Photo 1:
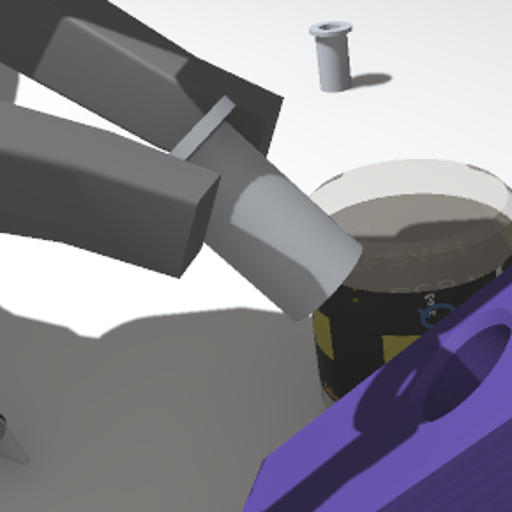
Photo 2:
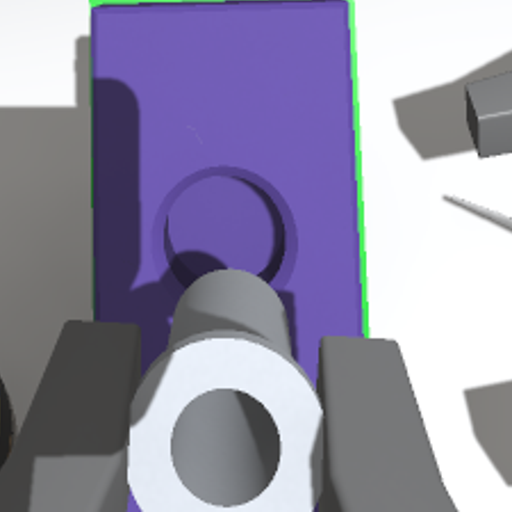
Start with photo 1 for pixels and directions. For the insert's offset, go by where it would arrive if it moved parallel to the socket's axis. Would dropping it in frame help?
No
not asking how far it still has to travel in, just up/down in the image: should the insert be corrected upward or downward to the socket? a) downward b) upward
b
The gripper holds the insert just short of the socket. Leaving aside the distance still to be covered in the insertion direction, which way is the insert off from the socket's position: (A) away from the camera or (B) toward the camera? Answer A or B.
A
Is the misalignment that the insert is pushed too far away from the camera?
Yes
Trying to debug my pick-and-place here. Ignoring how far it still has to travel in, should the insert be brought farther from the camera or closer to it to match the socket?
Closer
